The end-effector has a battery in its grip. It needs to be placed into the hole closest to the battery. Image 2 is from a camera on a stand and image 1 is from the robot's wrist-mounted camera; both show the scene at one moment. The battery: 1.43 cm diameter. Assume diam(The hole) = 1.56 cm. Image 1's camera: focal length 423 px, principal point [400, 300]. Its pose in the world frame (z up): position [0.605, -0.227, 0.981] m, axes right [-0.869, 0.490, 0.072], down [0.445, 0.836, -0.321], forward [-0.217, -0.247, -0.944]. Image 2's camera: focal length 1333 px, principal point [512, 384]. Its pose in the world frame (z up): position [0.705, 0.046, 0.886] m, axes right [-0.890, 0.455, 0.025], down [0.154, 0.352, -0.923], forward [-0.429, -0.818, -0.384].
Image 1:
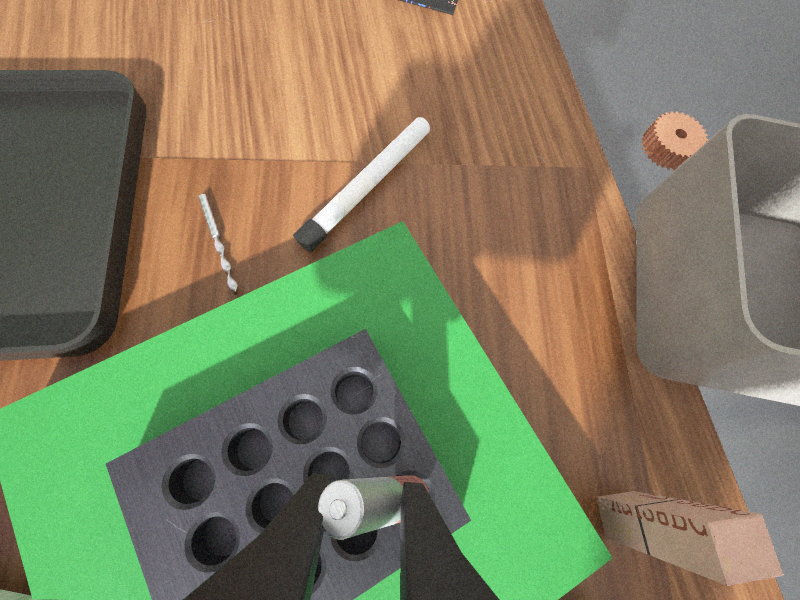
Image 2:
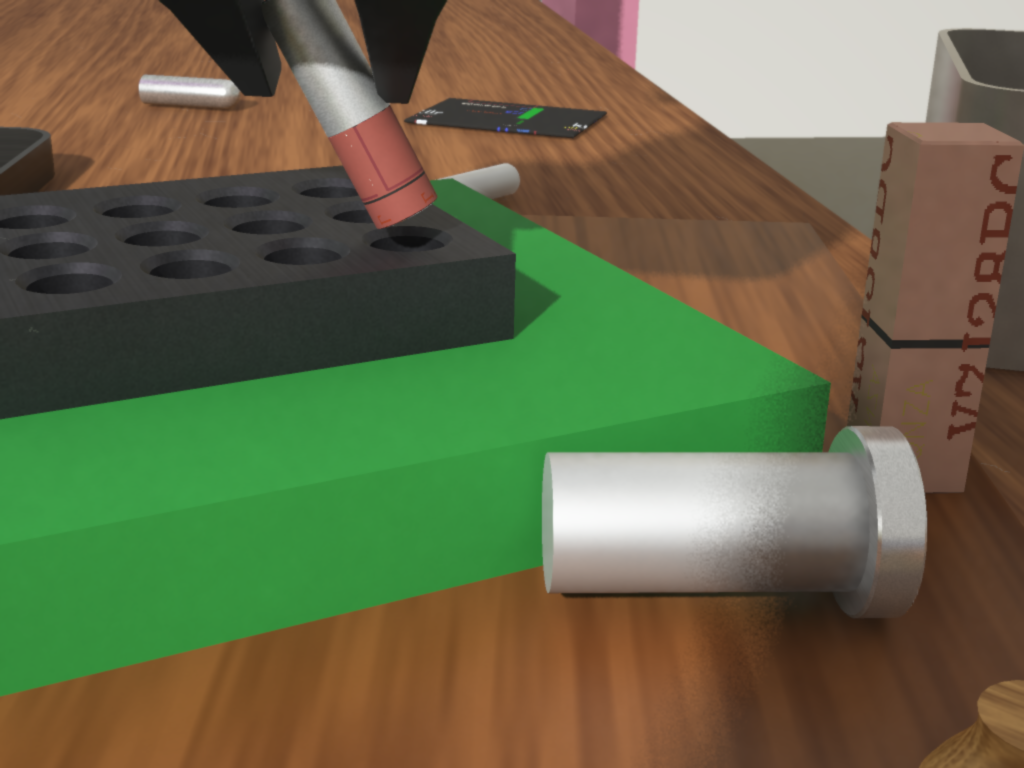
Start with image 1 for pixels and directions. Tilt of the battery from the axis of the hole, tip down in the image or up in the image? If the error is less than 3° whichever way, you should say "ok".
ok
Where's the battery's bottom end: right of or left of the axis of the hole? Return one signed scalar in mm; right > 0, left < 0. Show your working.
Tip at [411, 496], hole at [410, 497]
Gap along the axis ≈ 5.1 mm
Pushed straight in, it lands at [410, 494]
Its miss has a component of 0.1 px right
Scale that way ≈ 2.64 px/mm
Offset = 0.1 / 2.64 = 0.0 mm
Answer: 0.0
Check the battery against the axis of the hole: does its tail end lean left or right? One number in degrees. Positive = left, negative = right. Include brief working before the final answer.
Tip at [411, 496]
50 mm back along its center line: [339, 509]
If it were straight, that would be at [430, 519]
The difference has a component of 90.5 px left
At about 3.85 px/mm, that's 90.5 / 3.85 = 23.5 mm
Its tail end leans asin(23.5 / 50) = 28° that way, so its tip points right
Answer: 28
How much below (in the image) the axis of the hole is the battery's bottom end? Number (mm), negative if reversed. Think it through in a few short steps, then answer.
Tip at [411, 496], hole at [410, 497]
Gap along the axis ≈ 5.1 mm
Pushed straight in, it lands at [410, 494]
Its miss has a component of 2.8 px up in the image
Scale that way ≈ 2.91 px/mm
Offset = 2.8 / 2.91 = 1.0 mm
Answer: -1.0
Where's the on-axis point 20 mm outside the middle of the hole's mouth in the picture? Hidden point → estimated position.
[415, 504]
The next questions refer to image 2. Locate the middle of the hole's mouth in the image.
[407, 238]
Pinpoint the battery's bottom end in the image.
[407, 213]
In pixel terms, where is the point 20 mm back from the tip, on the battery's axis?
[361, 126]
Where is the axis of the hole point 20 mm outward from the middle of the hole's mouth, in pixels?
[406, 143]
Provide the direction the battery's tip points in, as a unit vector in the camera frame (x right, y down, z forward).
[0.45, 0.85, 0.29]
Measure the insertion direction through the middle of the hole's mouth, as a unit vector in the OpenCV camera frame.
[-0.03, 0.92, 0.38]
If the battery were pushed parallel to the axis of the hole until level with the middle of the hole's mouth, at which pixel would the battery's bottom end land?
[408, 237]
